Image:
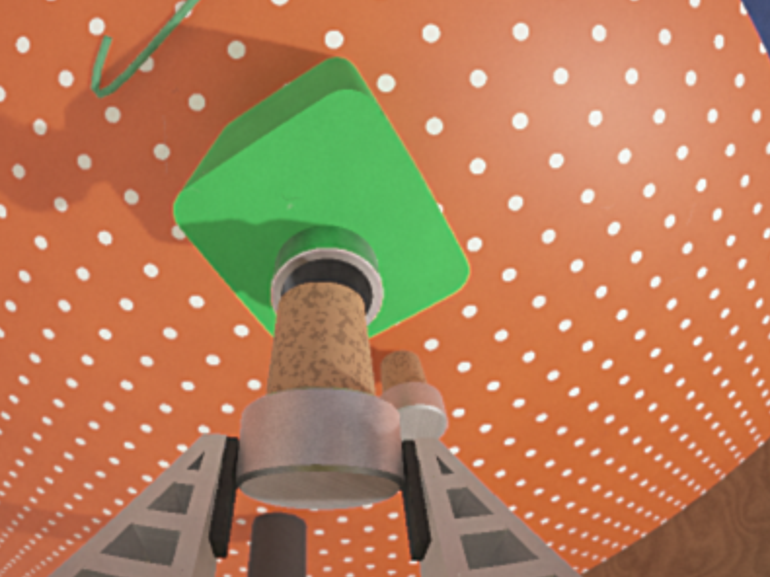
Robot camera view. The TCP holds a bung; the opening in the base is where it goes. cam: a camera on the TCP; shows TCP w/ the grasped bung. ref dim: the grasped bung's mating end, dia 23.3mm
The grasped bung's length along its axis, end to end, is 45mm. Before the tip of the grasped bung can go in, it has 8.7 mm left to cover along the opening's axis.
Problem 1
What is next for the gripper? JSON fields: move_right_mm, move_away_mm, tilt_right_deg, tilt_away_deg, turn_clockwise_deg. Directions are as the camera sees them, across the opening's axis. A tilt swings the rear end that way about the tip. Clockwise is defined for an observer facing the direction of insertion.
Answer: {"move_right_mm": 1.5, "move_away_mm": 2.8, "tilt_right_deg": 1, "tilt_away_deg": -18, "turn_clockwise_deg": 0}
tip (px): (321, 309)
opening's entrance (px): (326, 298)
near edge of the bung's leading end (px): (320, 282)
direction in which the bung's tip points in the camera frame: [0.00, -0.67, 0.74]
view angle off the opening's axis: 35 degrees
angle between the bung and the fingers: 20 degrees
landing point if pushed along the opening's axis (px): (320, 289)
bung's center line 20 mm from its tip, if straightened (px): (321, 364)
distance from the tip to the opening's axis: 0.32 cm
